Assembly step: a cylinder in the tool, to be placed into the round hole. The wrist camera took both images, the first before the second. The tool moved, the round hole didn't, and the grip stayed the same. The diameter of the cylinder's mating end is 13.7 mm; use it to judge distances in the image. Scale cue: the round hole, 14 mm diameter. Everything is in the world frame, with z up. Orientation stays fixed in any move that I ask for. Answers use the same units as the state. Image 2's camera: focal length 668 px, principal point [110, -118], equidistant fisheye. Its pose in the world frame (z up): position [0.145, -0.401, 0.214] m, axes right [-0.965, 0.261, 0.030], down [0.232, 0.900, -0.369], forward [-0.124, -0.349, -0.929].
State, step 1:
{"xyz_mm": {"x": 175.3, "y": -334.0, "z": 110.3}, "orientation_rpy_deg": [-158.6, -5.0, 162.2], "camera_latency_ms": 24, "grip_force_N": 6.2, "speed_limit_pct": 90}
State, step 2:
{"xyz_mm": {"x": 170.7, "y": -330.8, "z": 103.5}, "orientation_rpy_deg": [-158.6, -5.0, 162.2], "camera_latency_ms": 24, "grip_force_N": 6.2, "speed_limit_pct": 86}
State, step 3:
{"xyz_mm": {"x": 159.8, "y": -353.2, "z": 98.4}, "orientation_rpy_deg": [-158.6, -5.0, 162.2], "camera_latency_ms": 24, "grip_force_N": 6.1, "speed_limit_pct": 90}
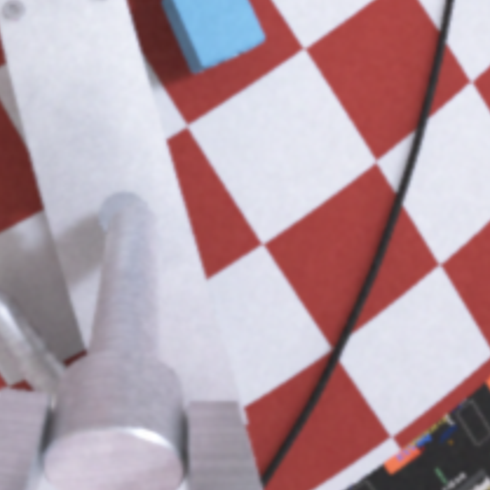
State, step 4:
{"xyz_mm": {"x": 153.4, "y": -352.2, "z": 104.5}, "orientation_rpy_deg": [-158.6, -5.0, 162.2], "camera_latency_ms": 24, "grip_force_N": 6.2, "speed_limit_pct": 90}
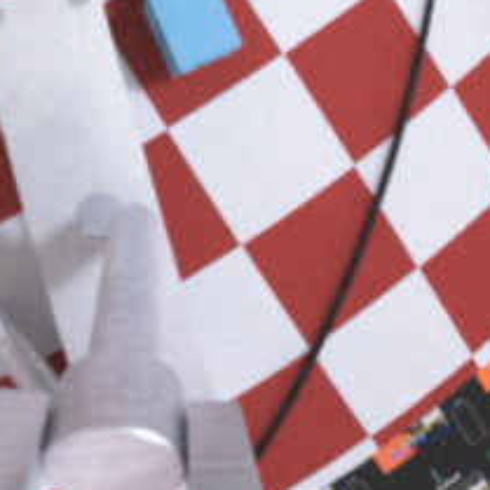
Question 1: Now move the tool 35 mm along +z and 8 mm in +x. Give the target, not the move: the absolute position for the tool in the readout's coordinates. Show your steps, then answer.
Now at {"x": 153.4, "y": -352.2, "z": 104.5}
Move by {"x": 8.0, "y": 0.0, "z": 35.0}
x: 153.4 + 8.0 = 161.4
y: -352.2 + 0.0 = -352.2
z: 104.5 + 35.0 = 139.5
So: {"x": 161.4, "y": -352.2, "z": 139.5}
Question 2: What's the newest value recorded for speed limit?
90%
